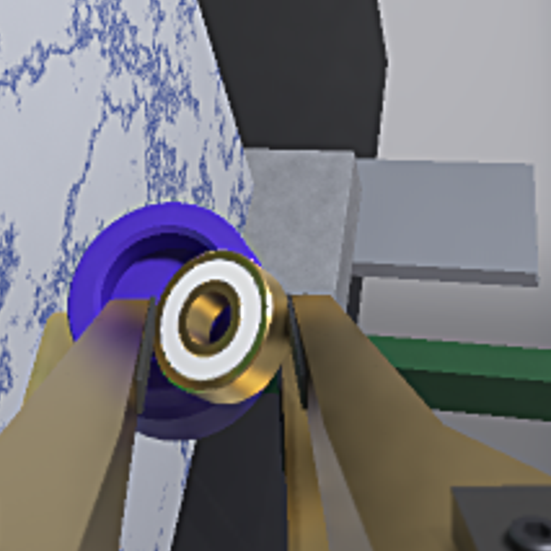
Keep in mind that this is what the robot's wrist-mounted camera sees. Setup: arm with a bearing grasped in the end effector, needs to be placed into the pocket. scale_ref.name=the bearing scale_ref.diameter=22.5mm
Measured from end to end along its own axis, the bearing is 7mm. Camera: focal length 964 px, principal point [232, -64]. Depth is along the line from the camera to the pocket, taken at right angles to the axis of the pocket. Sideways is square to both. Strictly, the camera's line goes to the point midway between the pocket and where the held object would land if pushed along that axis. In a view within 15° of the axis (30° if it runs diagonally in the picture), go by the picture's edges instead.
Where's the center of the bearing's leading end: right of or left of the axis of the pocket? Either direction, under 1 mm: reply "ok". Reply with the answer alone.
right

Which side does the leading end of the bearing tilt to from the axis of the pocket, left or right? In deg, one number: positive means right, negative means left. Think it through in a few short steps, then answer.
Leading end at [231, 331]
10 mm back along its center line: [200, 313]
If it were straight, that would be at [222, 306]
The difference has a component of 22.0 px left
At about 6.36 px/mm, that's 22.0 / 6.36 = 3.5 mm
Its back end leans asin(3.5 / 10) = 20° that way, so its leading end points right
Answer: 20

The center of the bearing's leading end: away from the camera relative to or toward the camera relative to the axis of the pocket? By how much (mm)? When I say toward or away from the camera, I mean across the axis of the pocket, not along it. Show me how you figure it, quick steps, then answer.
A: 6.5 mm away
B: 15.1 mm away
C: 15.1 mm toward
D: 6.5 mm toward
Leading end at [231, 331], pocket at [160, 289]
Gap along the axis ≈ 5.5 mm
Pushed straight in, it lands at [236, 343]
Its miss has a component of 82.8 px toward the camera
Scale that way ≈ 5.47 px/mm
Offset = 82.8 / 5.47 = 15.1 mm
Answer: C

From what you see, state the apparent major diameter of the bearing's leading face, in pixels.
143 px

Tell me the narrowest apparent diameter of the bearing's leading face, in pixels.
112 px

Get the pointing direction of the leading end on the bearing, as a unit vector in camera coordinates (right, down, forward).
[0.49, 0.56, 0.66]
